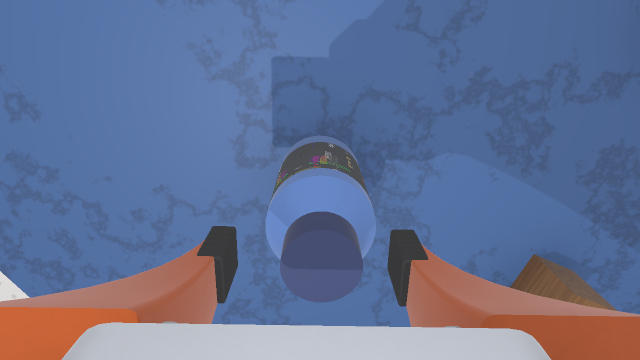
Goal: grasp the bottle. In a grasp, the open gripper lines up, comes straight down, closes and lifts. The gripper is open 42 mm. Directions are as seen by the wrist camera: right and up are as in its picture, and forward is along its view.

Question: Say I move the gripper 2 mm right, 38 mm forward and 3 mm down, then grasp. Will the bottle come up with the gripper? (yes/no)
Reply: yes

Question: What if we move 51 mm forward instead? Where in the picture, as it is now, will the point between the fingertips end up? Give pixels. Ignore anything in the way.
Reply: (315, 226)

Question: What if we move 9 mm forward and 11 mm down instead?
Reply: (313, 279)
